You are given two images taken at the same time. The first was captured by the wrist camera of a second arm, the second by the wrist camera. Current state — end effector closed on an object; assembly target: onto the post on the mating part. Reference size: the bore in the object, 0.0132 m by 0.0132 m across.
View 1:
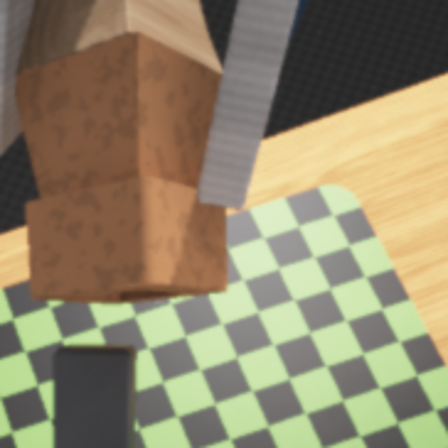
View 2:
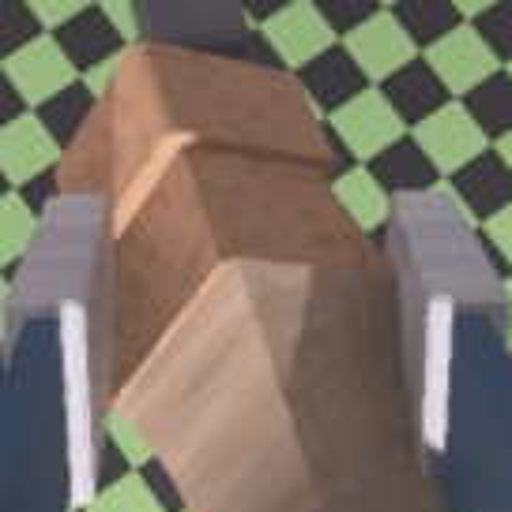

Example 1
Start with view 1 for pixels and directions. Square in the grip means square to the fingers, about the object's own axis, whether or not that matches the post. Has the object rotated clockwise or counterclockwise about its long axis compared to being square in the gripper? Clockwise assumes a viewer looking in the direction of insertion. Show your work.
Across its leading end, its midline runs from [73, 302] to [194, 288]
Square in the fingers, that would run from [57, 300] to [205, 291]
So it's rolled about 31° clockwise
=> Clockwise
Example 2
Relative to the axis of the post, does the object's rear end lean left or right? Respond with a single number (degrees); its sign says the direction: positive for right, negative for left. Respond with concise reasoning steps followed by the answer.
Leading end at [130, 295]
30 mm back along its center line: [122, 101]
If it were straight, that would be at [135, 96]
The difference has a component of 12.5 px left
At about 6.47 px/mm, that's 12.5 / 6.47 = 1.9 mm
Its rear end leans asin(1.9 / 30) = 4° that way, so its leading end points right
=> -4
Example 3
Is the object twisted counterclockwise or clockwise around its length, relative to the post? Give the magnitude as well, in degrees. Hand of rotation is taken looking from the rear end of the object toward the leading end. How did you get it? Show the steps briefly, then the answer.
Across its leading end, its midline runs from [73, 302] to [194, 288]
Matched to the post, that would run from [57, 300] to [205, 291]
So it's rolled about 31° clockwise
=> Clockwise, 31°
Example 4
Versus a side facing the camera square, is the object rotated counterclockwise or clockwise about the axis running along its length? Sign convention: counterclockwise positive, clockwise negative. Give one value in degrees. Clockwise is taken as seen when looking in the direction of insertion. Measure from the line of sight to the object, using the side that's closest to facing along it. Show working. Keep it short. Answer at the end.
Across its leading end, its midline runs from [73, 302] to [194, 288]
Square to the camera, that would run from [56, 299] to [204, 291]
So it's rolled about 35° clockwise
=> -35
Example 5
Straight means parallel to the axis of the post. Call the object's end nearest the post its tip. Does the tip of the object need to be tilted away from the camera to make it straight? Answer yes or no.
yes
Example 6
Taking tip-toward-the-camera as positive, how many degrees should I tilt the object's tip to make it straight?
-5 degrees
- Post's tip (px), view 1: [96, 345]
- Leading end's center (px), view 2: [176, 125]
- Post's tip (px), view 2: [205, 77]
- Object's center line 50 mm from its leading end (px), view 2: [305, 477]
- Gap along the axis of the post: 8.1 mm
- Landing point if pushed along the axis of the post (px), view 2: [164, 82]
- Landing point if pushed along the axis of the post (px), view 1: [129, 346]
